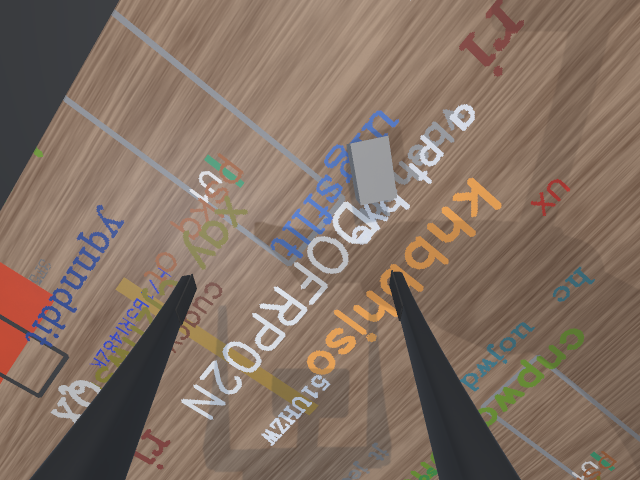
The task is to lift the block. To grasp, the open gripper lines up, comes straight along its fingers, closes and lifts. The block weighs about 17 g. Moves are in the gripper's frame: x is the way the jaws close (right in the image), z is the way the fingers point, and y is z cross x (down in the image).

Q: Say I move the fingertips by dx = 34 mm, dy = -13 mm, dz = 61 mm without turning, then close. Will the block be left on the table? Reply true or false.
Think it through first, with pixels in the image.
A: Open fingertips: (272, 198) and (427, 195)
Their height above the table: 10 mm
Way in: clear.
The fingers overlap it by 15 mm from their tips.
Width at the pads: 21 mm
Once gripped, the pads press on it about 5° from head-on.
Weight: about 17 g
Center of mass: (370, 170)
The pads can hold that.
Answer: false
